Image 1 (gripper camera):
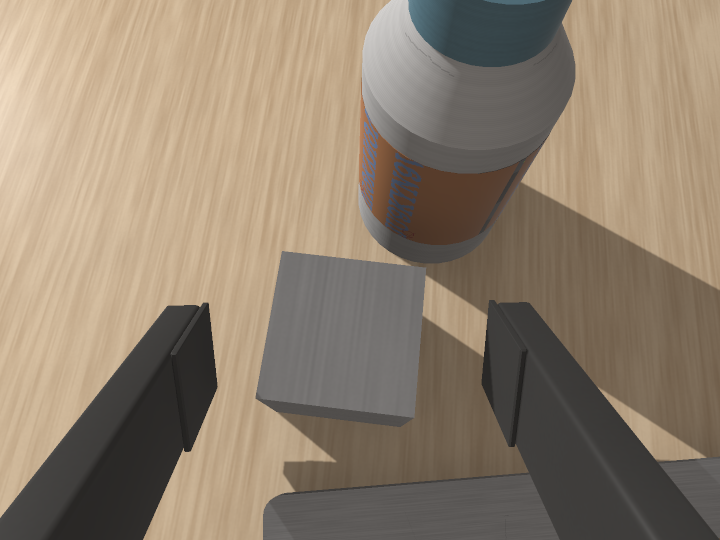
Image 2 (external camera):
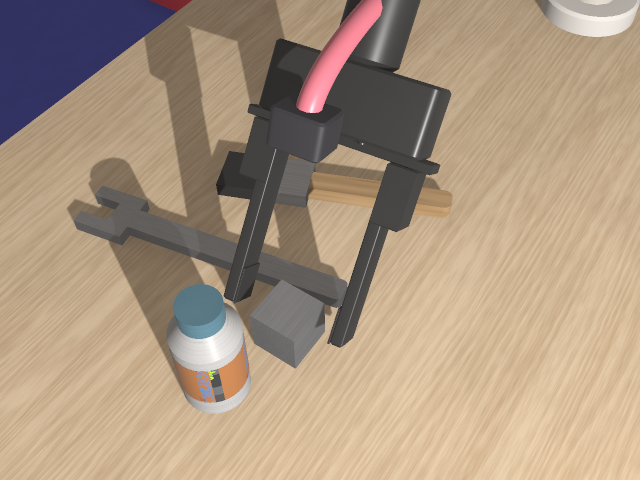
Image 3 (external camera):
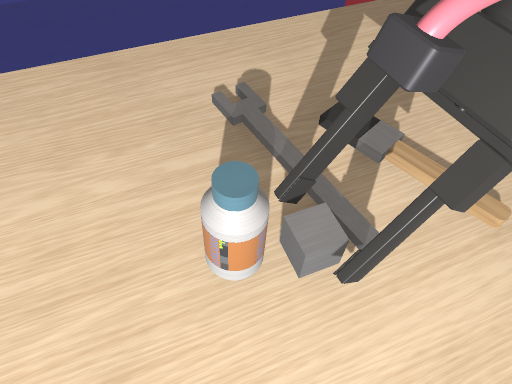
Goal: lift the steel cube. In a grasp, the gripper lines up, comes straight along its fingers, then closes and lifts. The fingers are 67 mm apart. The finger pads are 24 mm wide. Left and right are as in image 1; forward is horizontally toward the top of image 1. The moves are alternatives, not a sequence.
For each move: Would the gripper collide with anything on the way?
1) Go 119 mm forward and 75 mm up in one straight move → Yes
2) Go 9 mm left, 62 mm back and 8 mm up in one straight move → No
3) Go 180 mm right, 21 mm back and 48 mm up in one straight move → Yes
